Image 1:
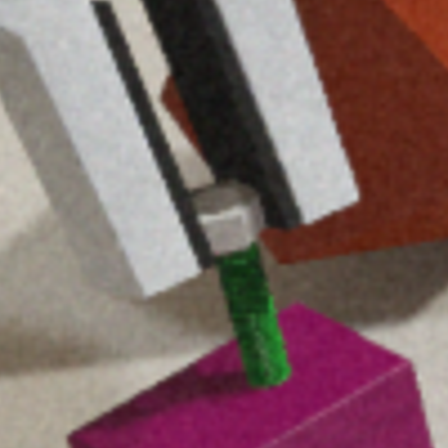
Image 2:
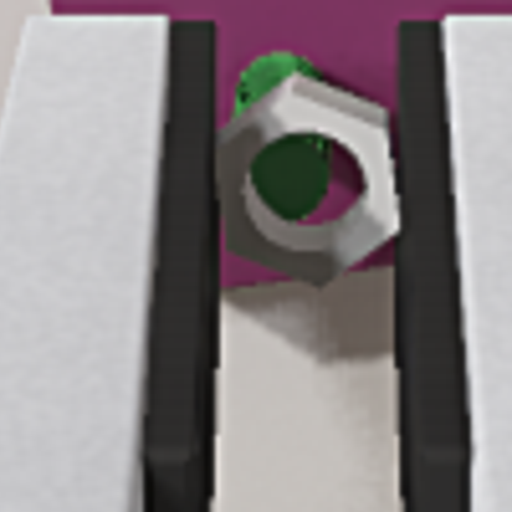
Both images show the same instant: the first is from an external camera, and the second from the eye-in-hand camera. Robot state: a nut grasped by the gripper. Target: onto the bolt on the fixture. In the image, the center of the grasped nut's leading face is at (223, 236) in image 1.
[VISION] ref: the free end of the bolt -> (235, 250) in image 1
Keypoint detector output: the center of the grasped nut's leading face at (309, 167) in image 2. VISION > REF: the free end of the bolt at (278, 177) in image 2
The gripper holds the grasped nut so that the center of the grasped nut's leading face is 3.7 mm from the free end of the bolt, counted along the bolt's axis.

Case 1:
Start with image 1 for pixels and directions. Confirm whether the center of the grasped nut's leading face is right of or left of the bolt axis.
left

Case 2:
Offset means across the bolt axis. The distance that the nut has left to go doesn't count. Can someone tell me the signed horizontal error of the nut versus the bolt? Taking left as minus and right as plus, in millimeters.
-1 mm
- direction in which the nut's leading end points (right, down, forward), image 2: [0.03, -0.14, 0.99]
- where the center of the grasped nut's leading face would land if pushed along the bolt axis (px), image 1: (229, 260)

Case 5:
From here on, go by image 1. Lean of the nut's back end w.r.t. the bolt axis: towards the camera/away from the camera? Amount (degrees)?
1° away
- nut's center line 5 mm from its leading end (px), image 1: (215, 202)
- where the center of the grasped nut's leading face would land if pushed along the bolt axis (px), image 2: (309, 150)
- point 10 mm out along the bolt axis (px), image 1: (218, 184)

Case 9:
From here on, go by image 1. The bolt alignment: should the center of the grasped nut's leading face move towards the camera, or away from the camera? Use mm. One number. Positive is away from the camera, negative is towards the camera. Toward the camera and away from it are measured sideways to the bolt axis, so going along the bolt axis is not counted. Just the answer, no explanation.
2
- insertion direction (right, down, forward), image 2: [0.00, -0.14, 0.99]
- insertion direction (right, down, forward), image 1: [0.13, 0.84, 0.53]

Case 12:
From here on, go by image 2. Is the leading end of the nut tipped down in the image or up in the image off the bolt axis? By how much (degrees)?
0°
